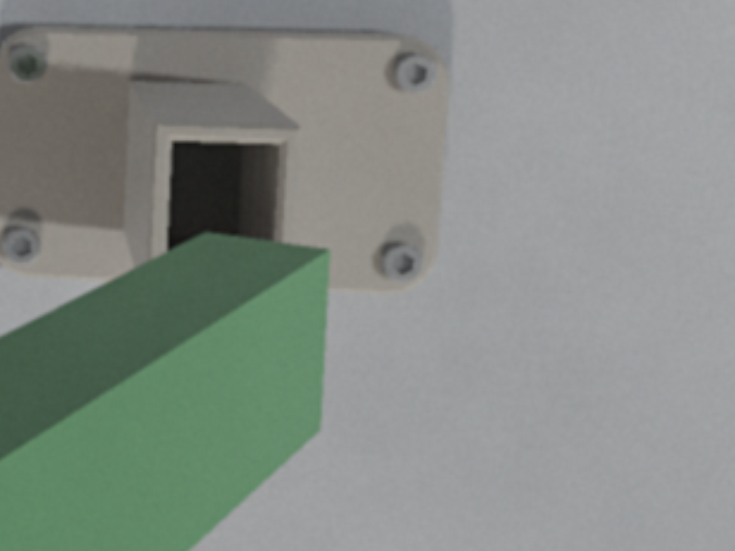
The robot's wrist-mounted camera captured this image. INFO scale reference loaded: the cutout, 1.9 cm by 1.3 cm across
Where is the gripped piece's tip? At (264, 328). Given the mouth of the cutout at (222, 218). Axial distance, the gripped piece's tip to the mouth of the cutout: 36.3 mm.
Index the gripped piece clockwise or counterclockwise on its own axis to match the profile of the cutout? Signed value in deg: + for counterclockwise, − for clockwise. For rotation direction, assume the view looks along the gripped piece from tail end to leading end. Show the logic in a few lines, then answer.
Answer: Across its leading end, its midline runs from (260, 410) to (268, 244)
Matched to the cutout, that would run from (259, 410) to (268, 245)
So it's rolled about 0°
Answer: 0
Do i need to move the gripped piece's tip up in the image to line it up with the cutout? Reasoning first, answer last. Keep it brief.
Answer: Leading end at (264, 328), cutout at (222, 218)
Gap along the axis ≈ 36.3 mm
Pushed straight in, it lands at (221, 252)
Its miss has a component of 34.5 px down in the image
Scale that way ≈ 7.85 px/mm
Offset = 34.5 / 7.85 = 4.4 mm
Answer: yes
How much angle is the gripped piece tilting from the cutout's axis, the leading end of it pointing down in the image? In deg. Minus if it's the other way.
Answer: -2
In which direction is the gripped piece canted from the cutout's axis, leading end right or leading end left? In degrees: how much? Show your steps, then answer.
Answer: Leading end at (264, 328)
50 mm back along its center line: (42, 481)
If it were straight, that would be at (366, 511)
The difference has a component of 315.7 px left
At about 13.94 px/mm, that's 315.7 / 13.94 = 22.6 mm
Its tail end leans asin(22.6 / 50) = 27° that way, so its leading end points right
Answer: right, 27°
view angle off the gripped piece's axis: 24°
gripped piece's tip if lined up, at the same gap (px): (265, 286)
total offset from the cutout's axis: 4.4 mm
